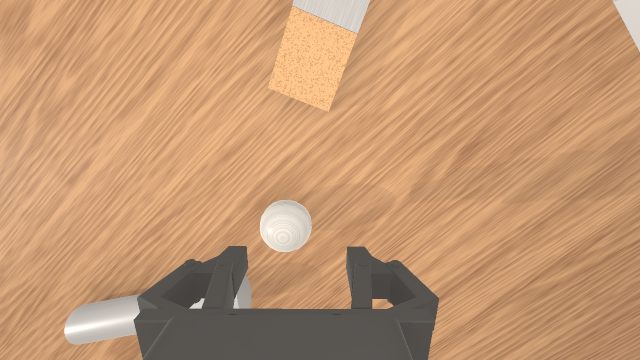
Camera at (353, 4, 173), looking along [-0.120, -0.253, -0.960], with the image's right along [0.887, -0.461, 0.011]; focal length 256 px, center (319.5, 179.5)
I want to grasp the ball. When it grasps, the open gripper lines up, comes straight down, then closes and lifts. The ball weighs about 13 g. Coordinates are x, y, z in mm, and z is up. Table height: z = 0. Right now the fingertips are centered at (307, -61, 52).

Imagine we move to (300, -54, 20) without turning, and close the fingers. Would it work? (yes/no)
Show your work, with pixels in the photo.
Open fingertips: (245, 225) and (326, 226)
Their height above the table: 20 mm
Way in: clear.
The fingers overlap it by 14 mm from their tips.
Width at the pads: 32 mm
Once gripped, the pads press on it about 10° from head-on.
Weight: about 13 g
Center of mass: (286, 225), 2 mm horizontally from the middle of where it's gripped
The pads can hold that.
Answer: yes

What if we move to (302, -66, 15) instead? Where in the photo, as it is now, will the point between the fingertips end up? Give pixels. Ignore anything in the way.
(298, 235)

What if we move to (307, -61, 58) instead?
(296, 264)
